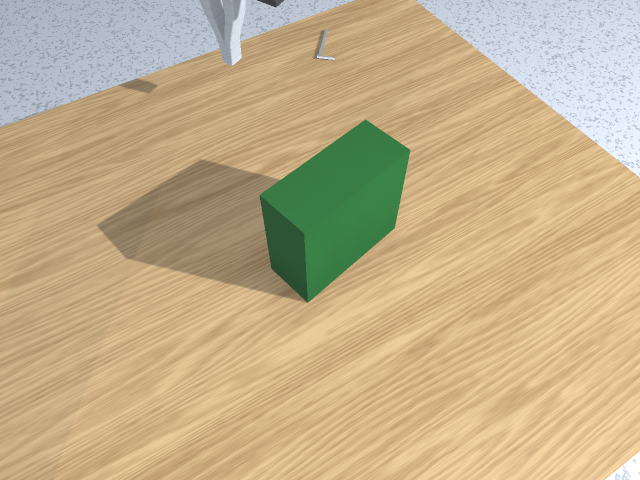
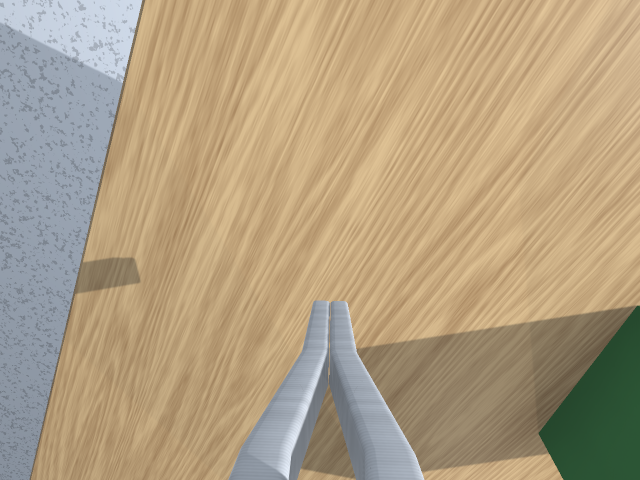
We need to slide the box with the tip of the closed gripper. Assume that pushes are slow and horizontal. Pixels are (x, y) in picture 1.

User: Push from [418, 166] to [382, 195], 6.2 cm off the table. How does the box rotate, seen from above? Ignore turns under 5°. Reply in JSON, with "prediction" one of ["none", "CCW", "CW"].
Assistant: {"prediction": "CW"}
